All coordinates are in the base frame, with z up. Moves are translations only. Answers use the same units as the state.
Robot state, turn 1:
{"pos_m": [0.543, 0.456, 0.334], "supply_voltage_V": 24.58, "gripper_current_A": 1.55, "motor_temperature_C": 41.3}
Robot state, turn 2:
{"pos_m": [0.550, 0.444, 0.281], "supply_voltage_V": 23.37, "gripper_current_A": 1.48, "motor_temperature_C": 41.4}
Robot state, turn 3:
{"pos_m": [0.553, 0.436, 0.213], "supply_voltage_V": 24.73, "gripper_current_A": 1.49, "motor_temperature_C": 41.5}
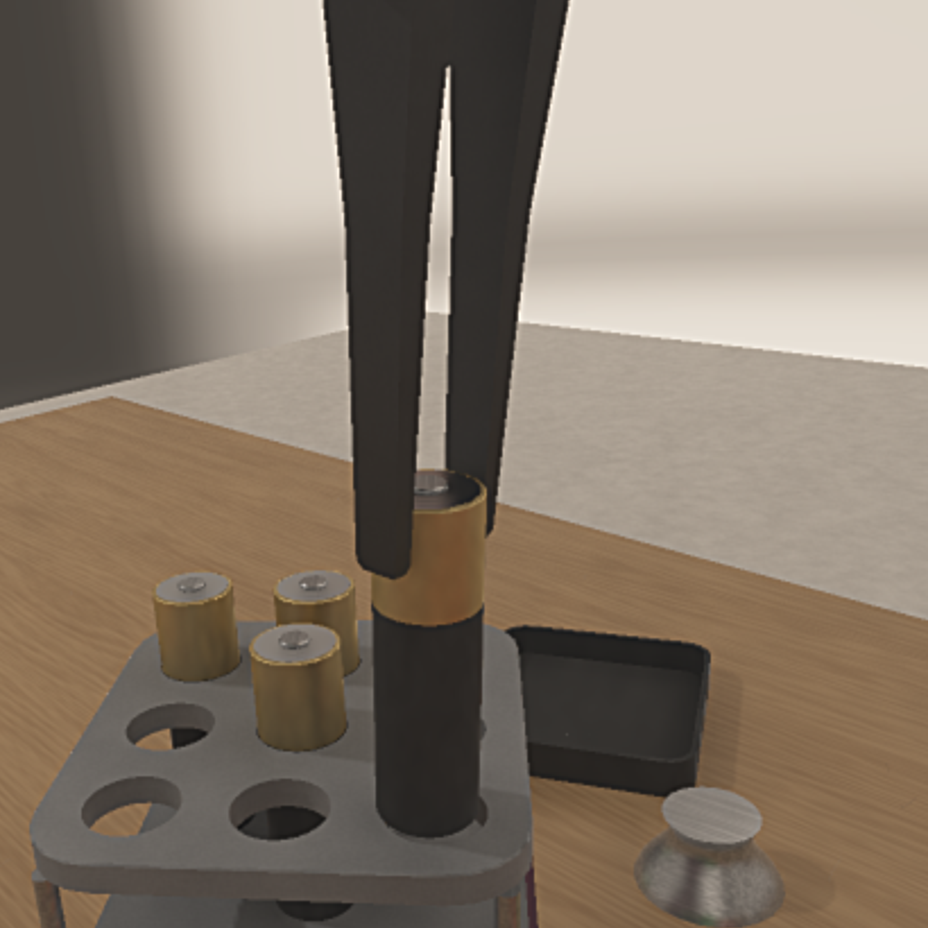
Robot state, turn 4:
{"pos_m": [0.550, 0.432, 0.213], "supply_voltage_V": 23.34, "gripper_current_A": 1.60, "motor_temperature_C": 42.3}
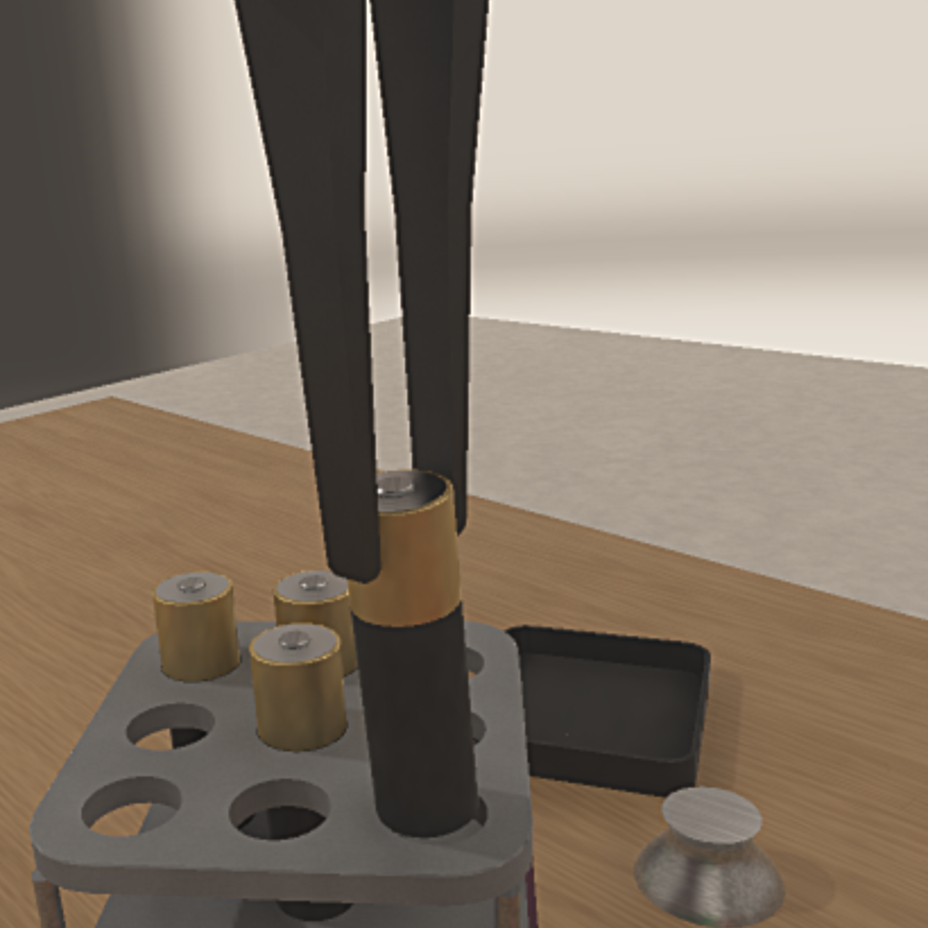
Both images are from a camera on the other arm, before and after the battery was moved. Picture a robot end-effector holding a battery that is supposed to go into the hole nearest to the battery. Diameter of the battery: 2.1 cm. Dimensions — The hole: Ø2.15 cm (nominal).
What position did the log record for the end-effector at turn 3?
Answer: [0.553, 0.436, 0.213]

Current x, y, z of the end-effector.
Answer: [0.550, 0.432, 0.213]

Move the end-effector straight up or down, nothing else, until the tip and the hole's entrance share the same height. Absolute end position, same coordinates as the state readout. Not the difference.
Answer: [0.550, 0.432, 0.212]

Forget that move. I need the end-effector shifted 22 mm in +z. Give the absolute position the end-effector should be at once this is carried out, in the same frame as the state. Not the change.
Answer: [0.550, 0.432, 0.235]
